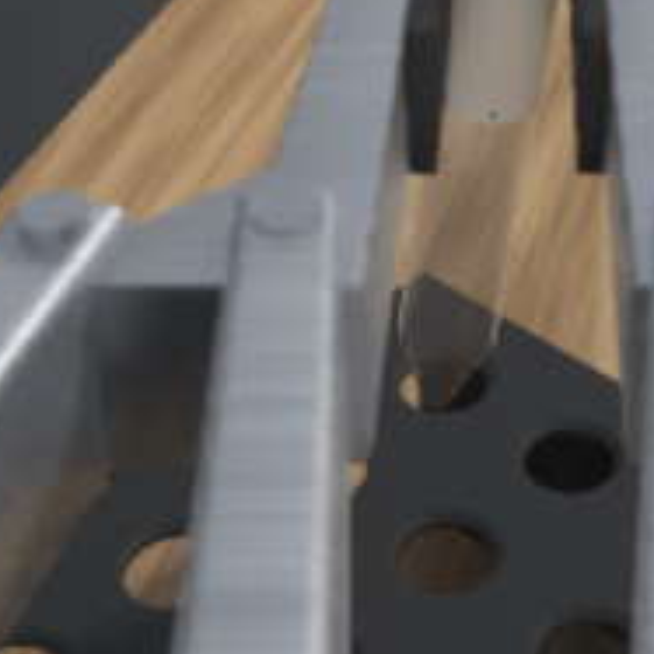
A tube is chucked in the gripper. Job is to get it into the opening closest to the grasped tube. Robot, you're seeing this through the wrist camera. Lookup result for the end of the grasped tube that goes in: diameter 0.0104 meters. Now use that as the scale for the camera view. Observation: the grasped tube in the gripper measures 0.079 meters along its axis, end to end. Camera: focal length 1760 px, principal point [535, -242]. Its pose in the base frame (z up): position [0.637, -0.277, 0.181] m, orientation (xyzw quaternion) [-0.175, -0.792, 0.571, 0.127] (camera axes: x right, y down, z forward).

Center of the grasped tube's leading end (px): [434, 400]
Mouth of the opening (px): [445, 552]
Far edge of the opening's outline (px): [444, 516]
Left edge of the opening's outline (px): [394, 555]
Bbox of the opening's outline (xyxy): [394, 516, 495, 591]
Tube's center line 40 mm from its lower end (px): [488, 85]
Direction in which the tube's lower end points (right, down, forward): [-0.16, 0.92, 0.36]
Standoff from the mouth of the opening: 19.6 mm
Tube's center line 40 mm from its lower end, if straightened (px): [427, 71]
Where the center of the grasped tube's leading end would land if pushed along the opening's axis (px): [437, 546]
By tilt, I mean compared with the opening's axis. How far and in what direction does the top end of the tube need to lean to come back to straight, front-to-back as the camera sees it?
3° away from the camera
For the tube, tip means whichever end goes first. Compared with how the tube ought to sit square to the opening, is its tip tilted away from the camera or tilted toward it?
Away from the camera
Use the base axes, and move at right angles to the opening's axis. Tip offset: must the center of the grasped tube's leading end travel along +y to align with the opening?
Yes
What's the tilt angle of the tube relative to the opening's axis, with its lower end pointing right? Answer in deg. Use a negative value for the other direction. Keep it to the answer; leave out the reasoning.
-9
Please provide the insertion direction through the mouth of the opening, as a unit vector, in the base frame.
[0.00, 0.00, -1.00]
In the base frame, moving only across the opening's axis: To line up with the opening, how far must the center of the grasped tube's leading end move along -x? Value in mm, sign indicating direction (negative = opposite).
0.4
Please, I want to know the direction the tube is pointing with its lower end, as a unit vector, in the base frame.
[0.12, -0.11, -0.99]
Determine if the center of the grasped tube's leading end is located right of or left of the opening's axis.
Left
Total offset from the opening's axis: 1.2 mm
